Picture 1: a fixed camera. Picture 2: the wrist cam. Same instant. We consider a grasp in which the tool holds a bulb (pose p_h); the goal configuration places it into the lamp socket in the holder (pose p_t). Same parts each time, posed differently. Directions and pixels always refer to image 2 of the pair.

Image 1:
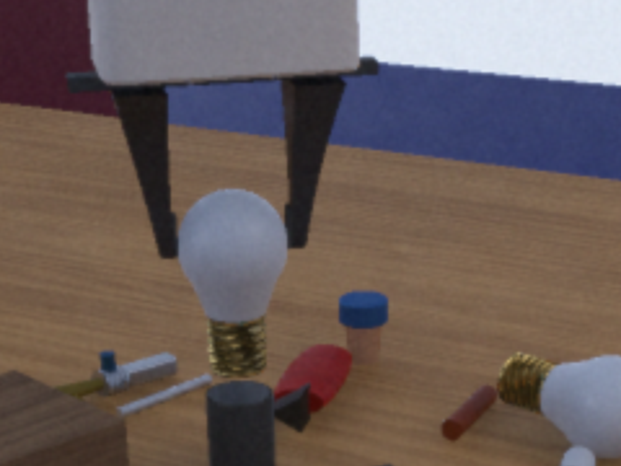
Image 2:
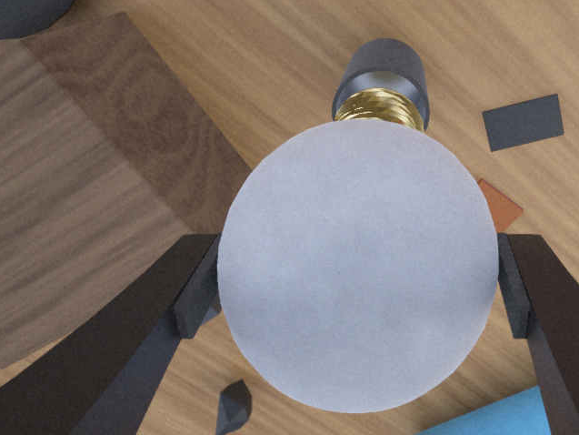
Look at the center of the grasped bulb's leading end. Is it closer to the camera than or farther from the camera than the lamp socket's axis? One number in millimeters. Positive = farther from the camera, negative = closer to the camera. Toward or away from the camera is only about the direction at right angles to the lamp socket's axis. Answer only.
0.0
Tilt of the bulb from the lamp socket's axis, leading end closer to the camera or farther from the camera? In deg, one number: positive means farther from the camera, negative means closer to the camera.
0
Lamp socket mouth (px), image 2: (380, 114)
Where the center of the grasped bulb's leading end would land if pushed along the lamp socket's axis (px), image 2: (380, 114)
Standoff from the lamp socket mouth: 11.3 mm

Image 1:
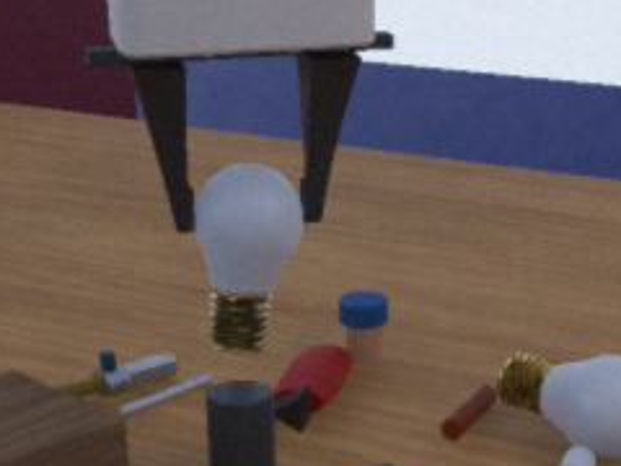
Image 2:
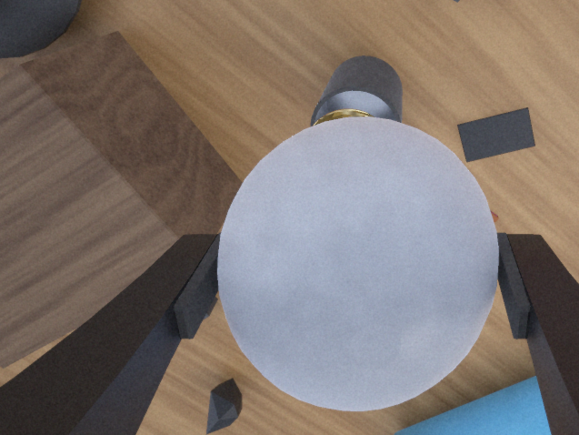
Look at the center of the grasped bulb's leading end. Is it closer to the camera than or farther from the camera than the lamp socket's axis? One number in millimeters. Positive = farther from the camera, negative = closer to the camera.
-2.3
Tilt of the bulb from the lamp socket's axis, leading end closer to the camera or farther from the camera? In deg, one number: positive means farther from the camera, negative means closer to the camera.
9
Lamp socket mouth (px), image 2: (356, 130)
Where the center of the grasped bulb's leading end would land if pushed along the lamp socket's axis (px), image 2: (355, 123)
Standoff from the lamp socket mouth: 20.3 mm
